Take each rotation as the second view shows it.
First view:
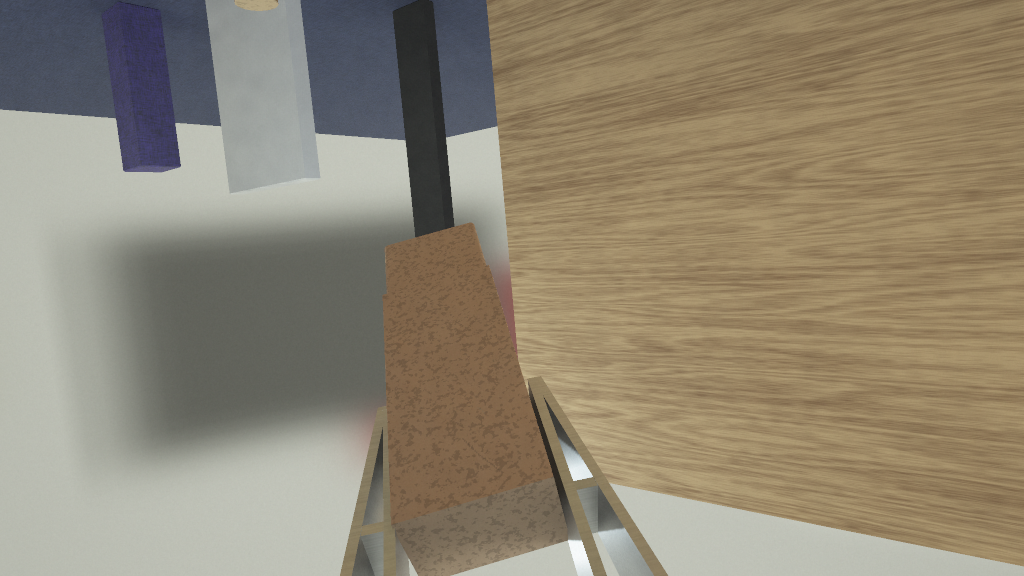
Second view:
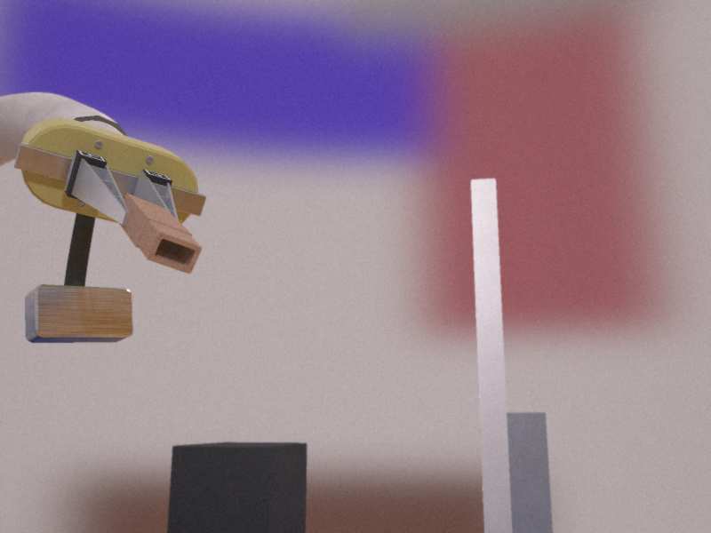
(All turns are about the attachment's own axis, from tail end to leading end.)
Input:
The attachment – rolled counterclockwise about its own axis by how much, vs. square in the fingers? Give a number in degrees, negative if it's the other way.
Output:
-7.0

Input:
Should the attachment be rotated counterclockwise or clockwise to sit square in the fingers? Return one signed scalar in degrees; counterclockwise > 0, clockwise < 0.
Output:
7.0
